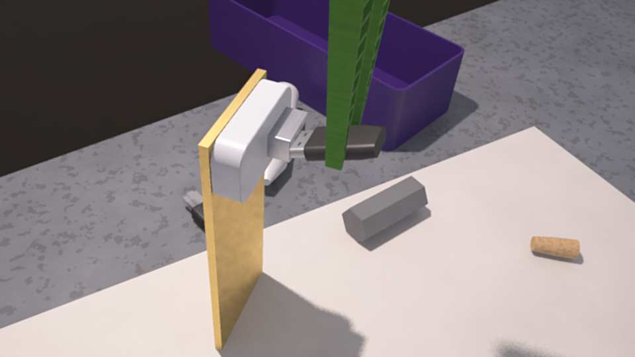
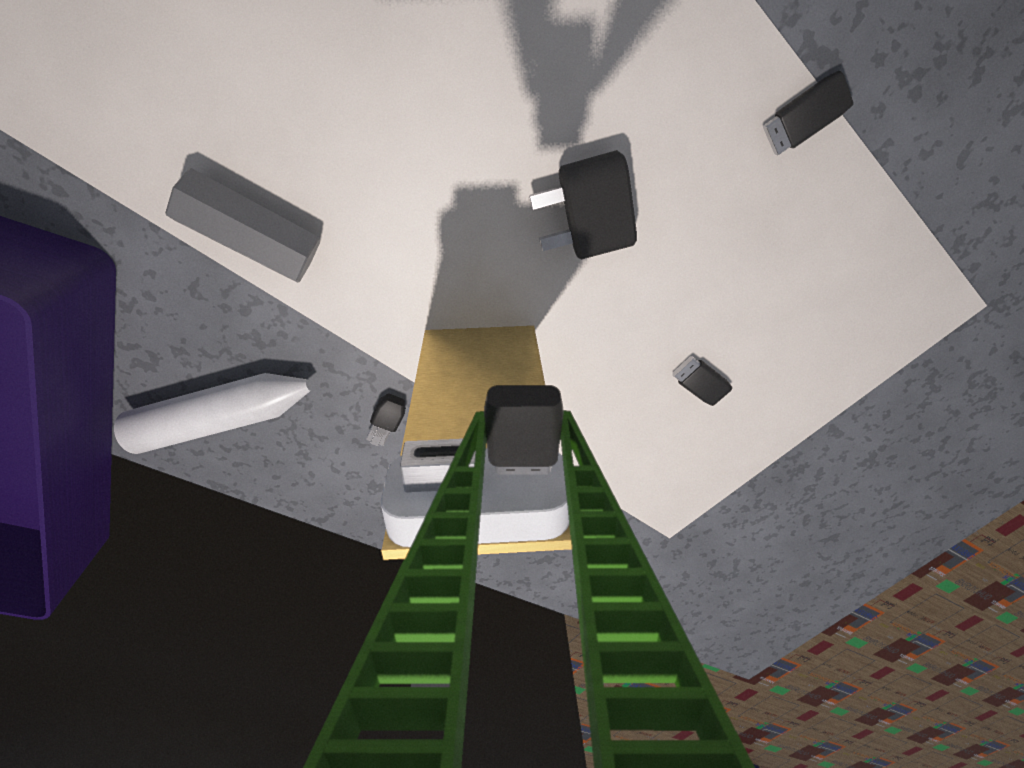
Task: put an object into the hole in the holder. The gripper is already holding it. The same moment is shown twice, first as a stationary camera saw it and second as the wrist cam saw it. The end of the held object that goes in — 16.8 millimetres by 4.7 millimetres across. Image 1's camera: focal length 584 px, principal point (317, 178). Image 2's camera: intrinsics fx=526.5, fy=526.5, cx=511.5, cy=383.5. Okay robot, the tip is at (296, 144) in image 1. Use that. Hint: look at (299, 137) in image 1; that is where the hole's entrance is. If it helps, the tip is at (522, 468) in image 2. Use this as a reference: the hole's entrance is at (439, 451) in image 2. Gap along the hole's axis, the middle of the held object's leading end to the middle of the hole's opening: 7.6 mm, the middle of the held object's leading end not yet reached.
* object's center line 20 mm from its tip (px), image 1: (340, 142)
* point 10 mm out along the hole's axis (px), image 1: (318, 142)
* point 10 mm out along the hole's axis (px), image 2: (437, 427)
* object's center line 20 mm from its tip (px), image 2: (523, 432)
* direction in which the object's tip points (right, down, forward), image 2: [0.01, 0.60, 0.80]
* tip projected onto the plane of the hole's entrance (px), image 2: (523, 486)
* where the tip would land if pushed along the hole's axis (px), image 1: (280, 139)
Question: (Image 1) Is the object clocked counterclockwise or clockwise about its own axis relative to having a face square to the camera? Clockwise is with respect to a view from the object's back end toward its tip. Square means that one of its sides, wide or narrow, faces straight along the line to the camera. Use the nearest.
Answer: counterclockwise
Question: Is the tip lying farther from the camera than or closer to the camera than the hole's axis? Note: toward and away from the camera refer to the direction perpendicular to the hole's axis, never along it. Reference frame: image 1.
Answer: closer
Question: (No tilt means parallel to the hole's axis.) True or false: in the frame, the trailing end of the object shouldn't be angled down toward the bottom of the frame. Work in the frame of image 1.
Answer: False
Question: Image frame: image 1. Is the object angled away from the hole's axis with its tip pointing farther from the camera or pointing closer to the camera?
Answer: farther
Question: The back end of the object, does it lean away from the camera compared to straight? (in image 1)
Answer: No
